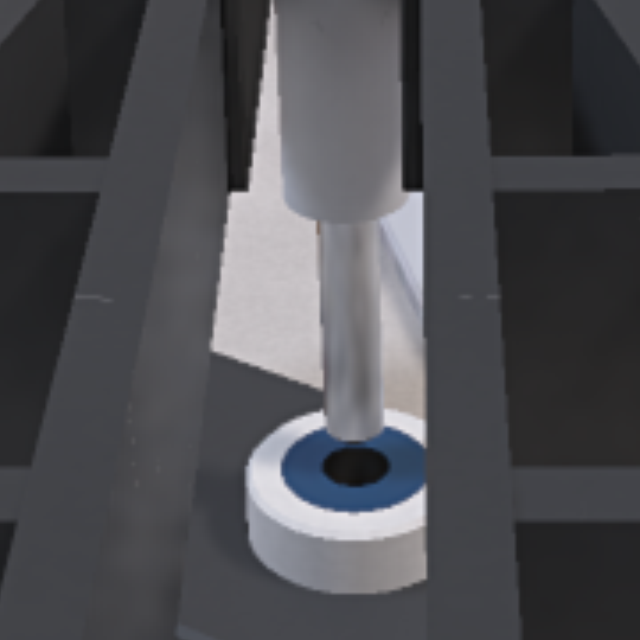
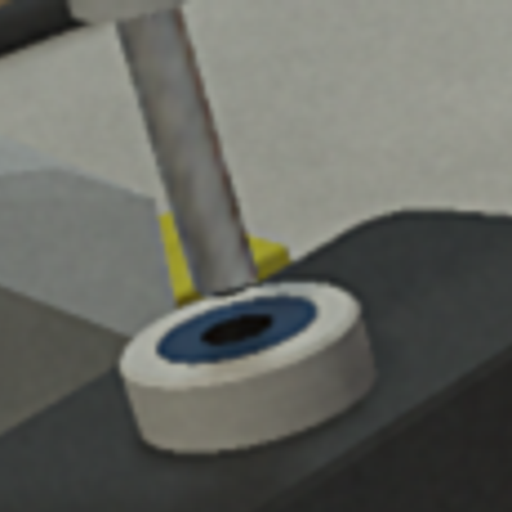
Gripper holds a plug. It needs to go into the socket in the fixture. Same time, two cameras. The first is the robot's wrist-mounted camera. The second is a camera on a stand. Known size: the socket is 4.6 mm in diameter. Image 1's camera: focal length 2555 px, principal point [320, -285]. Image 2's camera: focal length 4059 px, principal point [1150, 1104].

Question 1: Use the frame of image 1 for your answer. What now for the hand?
It's lined up and straight, so slide it straight in.
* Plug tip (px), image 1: [354, 432]
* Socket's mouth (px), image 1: [355, 466]
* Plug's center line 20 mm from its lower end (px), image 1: [345, 164]
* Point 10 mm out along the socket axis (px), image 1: [352, 337]
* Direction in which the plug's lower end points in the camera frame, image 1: [0.03, 0.95, 0.31]
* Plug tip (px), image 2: [228, 289]
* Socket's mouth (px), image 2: [237, 329]
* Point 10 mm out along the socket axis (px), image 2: [189, 172]
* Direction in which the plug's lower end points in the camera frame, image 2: [0.16, 0.83, 0.53]
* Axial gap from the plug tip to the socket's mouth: 2.6 mm
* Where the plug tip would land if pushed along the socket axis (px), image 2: [240, 329]
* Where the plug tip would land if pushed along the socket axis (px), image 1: [355, 464]
